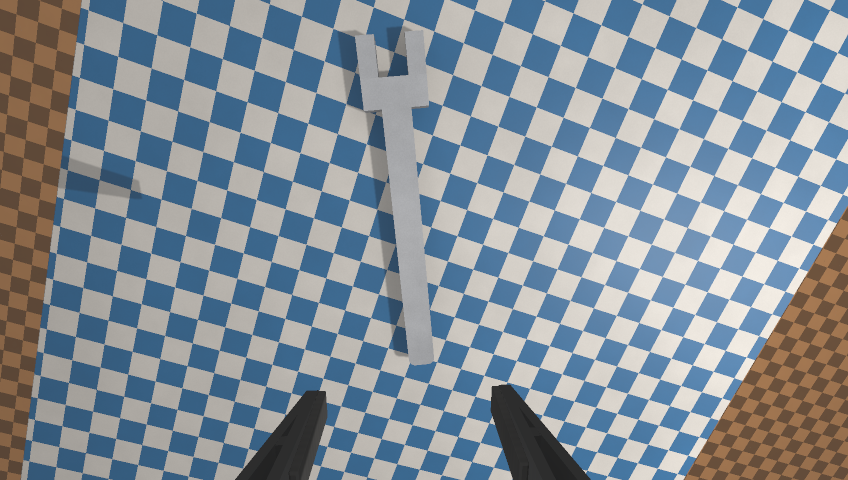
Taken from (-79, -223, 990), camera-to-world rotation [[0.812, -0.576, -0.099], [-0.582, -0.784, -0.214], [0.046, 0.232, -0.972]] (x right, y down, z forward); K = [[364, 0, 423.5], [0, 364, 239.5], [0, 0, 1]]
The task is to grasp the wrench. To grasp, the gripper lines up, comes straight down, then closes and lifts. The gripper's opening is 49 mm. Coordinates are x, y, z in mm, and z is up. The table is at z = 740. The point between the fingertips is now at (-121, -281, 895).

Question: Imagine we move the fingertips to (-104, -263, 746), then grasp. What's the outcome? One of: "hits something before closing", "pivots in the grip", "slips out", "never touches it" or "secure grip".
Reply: secure grip

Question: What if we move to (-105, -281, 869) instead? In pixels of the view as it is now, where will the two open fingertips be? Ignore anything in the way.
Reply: (377, 331) and (510, 328)

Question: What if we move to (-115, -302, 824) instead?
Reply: (393, 329) and (491, 327)

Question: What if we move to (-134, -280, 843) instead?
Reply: (328, 337) and (439, 334)

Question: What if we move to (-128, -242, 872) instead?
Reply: (251, 289) and (396, 286)
